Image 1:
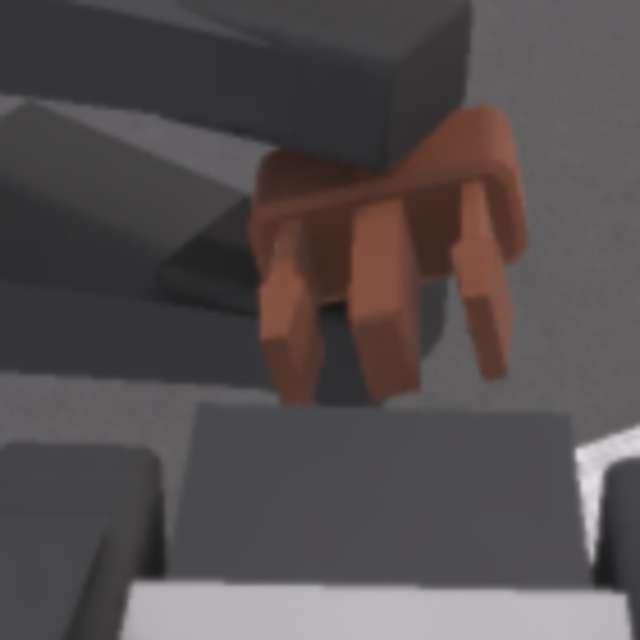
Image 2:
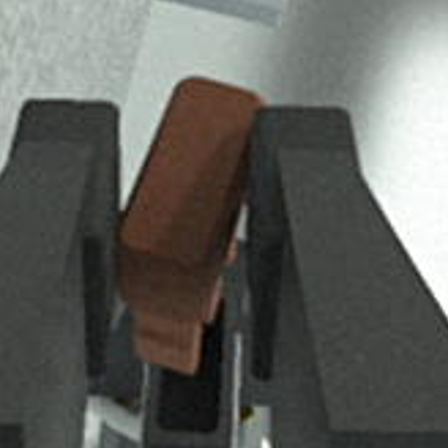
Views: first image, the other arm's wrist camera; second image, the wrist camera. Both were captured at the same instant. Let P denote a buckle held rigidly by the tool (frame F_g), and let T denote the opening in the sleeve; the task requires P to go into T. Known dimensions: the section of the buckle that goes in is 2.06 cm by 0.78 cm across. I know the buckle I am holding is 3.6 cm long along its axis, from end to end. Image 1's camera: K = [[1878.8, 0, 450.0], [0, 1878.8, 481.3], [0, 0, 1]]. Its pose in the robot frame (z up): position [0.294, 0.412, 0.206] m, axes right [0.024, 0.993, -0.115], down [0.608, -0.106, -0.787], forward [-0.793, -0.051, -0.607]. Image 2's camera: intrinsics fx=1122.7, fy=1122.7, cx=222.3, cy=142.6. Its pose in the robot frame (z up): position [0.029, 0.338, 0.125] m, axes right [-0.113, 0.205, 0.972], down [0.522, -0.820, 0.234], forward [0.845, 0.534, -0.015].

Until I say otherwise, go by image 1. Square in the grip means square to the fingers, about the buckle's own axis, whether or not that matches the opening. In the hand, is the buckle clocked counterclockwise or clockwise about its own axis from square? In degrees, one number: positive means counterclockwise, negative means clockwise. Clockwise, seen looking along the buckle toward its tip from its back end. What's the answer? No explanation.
-17
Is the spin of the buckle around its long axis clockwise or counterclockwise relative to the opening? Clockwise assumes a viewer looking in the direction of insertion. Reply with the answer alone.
clockwise
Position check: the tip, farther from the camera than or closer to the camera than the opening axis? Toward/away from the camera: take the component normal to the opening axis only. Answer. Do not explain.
farther
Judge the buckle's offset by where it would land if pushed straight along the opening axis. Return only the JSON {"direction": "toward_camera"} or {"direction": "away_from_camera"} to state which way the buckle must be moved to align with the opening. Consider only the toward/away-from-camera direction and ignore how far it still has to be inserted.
{"direction": "toward_camera"}
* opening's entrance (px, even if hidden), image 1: (382, 486)
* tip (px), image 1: (385, 358)
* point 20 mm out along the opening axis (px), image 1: (386, 347)
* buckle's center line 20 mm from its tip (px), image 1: (388, 247)
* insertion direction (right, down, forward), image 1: [0.02, 0.55, -0.83]
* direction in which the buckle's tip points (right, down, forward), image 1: [0.02, 0.55, -0.83]
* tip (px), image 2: (186, 303)
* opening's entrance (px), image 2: (192, 360)
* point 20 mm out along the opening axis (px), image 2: (195, 304)
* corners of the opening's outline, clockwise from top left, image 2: (166, 290), (226, 294), (219, 434), (155, 430)
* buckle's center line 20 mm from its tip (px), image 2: (189, 233)
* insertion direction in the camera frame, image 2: [-0.04, 0.54, 0.84]
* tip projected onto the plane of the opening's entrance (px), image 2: (184, 360)
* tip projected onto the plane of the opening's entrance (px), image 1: (381, 499)
